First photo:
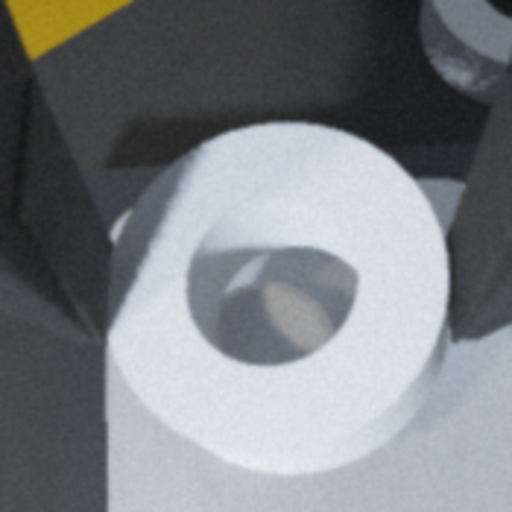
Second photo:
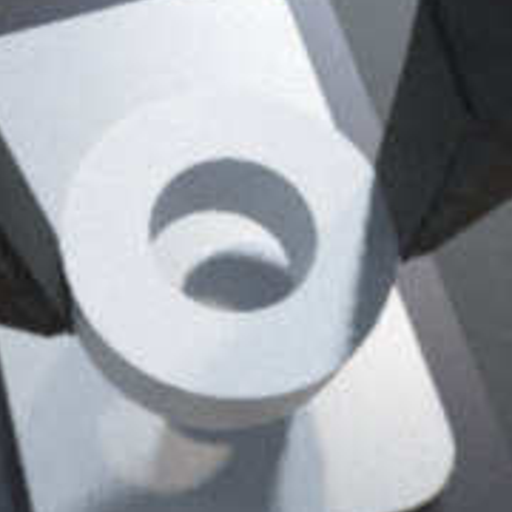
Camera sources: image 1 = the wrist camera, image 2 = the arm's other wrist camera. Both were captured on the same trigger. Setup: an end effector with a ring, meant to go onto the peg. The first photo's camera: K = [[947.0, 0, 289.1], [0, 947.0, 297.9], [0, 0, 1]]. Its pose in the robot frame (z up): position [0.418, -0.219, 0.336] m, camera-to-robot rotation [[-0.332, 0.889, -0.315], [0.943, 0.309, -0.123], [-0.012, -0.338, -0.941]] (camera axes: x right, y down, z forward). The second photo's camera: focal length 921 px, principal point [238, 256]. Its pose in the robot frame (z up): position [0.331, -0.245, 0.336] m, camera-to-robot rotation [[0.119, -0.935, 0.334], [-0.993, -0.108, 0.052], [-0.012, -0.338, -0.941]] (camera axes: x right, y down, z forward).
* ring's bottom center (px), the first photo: [294, 318]
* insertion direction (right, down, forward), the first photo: [0.01, 0.34, 0.94]
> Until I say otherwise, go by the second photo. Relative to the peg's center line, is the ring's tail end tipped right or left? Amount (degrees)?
right, 9°
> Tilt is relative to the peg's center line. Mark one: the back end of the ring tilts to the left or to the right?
right
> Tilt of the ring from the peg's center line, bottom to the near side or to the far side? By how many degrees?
near side, 3°
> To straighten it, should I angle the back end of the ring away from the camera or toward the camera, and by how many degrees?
Toward the camera, 3 degrees
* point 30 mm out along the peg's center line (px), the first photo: [257, 279]
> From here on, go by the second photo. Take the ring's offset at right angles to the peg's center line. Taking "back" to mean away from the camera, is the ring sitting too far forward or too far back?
too far forward
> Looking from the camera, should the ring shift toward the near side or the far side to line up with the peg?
Far side
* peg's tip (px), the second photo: [247, 295]
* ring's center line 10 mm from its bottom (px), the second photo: [226, 255]
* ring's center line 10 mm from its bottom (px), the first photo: [282, 299]
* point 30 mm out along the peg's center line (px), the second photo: [247, 231]
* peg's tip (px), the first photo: [265, 343]
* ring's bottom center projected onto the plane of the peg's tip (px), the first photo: [294, 341]
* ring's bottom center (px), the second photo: [217, 281]
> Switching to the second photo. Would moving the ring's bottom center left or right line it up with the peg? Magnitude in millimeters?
right, 4.8 mm
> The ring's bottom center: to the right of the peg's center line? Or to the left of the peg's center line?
left
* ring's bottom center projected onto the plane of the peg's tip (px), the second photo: [220, 303]
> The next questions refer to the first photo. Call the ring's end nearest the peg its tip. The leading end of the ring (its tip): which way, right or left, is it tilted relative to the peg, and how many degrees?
Right, 10°
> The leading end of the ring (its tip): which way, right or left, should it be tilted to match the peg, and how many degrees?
Left, 10°
